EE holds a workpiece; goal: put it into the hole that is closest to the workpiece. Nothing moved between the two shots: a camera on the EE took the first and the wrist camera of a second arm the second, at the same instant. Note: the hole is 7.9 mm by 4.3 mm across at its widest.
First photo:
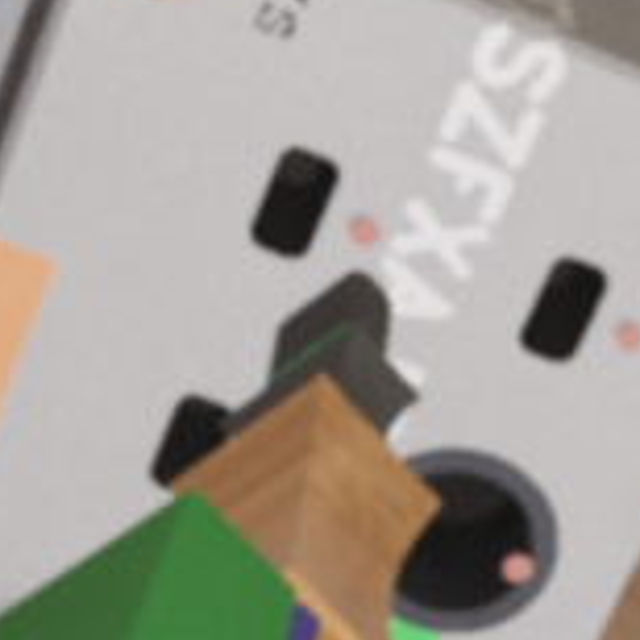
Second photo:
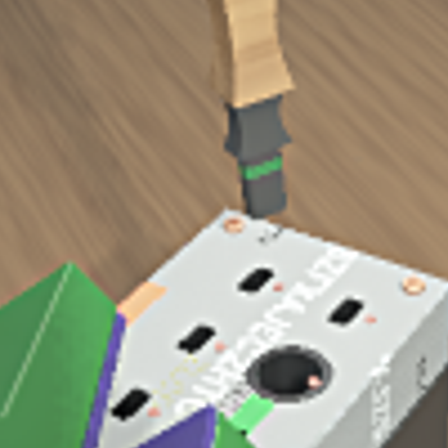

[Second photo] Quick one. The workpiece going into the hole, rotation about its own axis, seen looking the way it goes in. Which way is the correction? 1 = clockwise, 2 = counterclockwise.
2
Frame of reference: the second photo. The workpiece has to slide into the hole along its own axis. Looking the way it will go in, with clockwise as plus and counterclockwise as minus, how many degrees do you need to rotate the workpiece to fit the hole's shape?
-28°
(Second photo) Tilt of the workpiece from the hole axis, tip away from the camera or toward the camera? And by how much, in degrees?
1° toward
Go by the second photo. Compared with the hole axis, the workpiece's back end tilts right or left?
Left
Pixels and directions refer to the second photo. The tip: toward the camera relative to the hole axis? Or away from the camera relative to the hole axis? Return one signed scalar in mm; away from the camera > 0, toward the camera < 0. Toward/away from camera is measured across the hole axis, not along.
-1.4
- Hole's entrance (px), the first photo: (294,203)
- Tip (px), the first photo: (335,317)
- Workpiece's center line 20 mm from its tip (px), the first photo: (311,458)
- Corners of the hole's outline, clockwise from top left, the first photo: (285,139), (347,164), (303,266), (242,242)
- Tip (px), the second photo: (266,210)
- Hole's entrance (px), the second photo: (256,280)
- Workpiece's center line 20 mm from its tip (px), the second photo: (253,111)
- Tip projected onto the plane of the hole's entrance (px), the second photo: (271,283)
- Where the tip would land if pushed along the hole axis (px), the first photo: (340,215)
